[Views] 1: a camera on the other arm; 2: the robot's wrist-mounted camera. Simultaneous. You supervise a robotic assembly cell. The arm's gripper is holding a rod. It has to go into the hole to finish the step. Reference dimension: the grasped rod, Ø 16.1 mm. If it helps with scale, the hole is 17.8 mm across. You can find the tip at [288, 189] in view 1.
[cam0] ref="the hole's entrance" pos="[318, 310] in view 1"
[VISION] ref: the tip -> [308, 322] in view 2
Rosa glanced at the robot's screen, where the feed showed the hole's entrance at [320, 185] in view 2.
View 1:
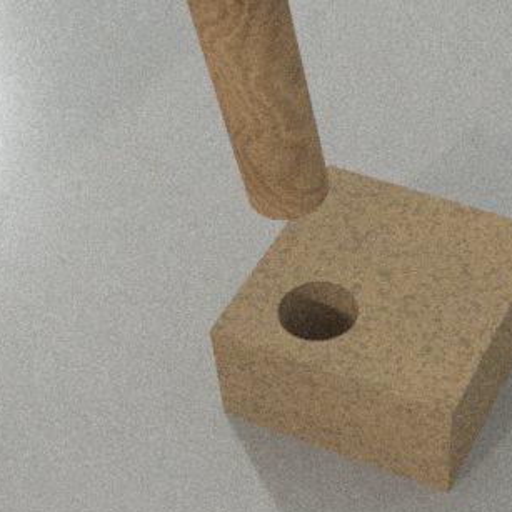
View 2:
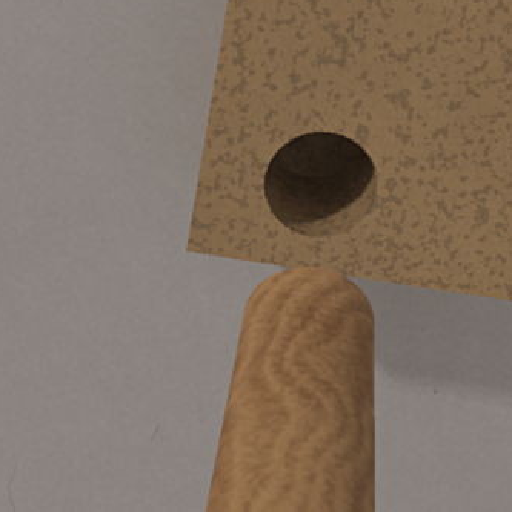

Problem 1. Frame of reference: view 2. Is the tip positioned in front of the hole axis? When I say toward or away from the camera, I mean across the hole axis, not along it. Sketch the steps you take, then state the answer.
View 2: tip at [308, 322], hole at [320, 185]
View 1: tip at [288, 189], hole at [318, 310]
Let g be the gap along the axis, d the offset away from view 2's camera, and s the offset to the right in view 2
s ≈ -3.2 mm
In view 2 it looks 16.5 mm out along the axis: 0.38 g + 0.93 d + 0.02 s = 16.5
In view 1 it looks 23.8 mm out along the axis: 0.69 g - 0.7 d - 0.18 s = 23.8
Solving: g = 36.6 mm, d = 2.9 mm
Answer: no
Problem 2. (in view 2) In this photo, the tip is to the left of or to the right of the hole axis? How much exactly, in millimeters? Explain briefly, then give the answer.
Tip at [308, 322], hole at [320, 185]
Gap along the axis ≈ 36.8 mm
Pushed straight in, it lands at [302, 204]
Its miss has a component of 20.2 px to the left
Scale that way ≈ 6.39 px/mm
Offset = 20.2 / 6.39 = 3.2 mm
Answer: left, 3.2 mm
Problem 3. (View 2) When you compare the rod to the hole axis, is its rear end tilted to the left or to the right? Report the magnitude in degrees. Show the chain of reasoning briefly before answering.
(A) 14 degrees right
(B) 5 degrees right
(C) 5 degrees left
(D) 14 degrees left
Tip at [308, 322]
20 mm back along its center line: [298, 436]
If it were straight, that would be at [314, 418]
The difference has a component of 17.9 px to the left
At about 9.59 px/mm, that's 17.9 / 9.59 = 1.9 mm
Its rear end leans asin(1.9 / 20) = 5° that way, so its tip points to the right
Answer: C
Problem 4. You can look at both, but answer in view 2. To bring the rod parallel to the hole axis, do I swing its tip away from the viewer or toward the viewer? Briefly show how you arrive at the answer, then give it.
If it were straight, the rod would be seen about 29° from end-on
It's seen about 36° from end-on
Its rear end leans 36 - 29 = 7° away from the viewer, so its tip points toward the viewer
Answer: away
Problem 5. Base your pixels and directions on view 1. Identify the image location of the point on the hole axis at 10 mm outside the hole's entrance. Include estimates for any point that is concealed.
[315, 278]
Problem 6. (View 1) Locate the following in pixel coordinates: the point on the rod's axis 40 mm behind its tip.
[243, 21]
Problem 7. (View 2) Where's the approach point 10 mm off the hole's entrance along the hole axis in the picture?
[323, 210]
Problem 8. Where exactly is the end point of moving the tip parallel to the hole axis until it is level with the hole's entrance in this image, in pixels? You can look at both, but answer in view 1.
[301, 319]
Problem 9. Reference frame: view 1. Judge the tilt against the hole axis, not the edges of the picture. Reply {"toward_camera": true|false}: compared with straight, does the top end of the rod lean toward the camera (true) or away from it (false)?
{"toward_camera": true}
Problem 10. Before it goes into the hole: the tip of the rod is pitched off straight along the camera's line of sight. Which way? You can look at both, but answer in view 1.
Away from the lens
